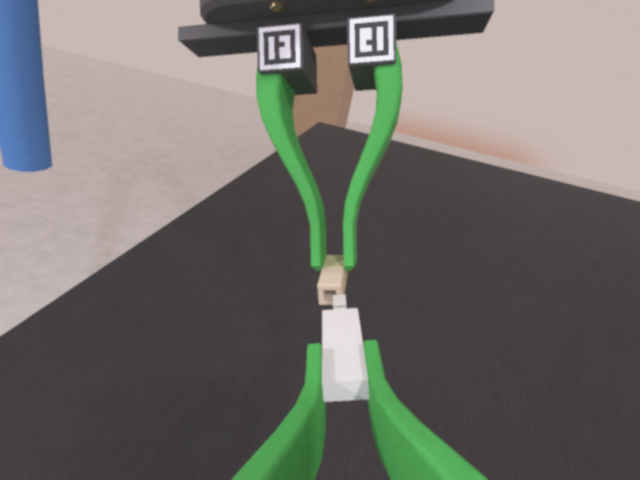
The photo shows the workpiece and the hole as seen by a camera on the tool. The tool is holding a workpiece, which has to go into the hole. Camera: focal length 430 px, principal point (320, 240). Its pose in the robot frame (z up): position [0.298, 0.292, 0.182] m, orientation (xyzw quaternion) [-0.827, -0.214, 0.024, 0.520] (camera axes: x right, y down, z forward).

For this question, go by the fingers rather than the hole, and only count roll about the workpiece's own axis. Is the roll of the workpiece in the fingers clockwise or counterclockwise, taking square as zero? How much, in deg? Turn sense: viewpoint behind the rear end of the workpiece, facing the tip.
0°
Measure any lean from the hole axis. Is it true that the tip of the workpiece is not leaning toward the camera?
Yes
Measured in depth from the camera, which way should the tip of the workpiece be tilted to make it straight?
Toward the camera
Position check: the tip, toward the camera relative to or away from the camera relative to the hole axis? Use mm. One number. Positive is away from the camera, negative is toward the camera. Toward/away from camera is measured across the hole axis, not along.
-0.6
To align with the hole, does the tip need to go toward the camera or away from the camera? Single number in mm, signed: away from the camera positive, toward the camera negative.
0.6
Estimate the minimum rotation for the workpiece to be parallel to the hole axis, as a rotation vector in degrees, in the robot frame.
[7, 2, -6]
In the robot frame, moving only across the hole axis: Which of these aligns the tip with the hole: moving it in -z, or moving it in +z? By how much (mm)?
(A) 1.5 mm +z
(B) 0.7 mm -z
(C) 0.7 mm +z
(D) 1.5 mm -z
B
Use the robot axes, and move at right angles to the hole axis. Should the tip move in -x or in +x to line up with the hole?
-x
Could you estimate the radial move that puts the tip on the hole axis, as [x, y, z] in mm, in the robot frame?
[-3.5, -0.9, -0.7]
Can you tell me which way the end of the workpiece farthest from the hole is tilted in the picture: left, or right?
Right
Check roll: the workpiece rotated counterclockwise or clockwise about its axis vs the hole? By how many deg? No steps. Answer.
0°
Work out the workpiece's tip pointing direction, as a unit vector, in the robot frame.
[-0.35, 0.93, -0.14]
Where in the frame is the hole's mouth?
(330, 295)
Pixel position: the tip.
(339, 300)
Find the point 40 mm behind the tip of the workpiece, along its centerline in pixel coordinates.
(344, 368)
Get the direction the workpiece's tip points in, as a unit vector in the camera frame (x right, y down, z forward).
[0.01, -0.34, 0.94]
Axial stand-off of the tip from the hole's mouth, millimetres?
2.7 mm
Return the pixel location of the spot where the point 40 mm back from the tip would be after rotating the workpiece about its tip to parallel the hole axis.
(325, 378)
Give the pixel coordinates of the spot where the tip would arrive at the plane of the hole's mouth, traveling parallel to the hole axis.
(340, 296)
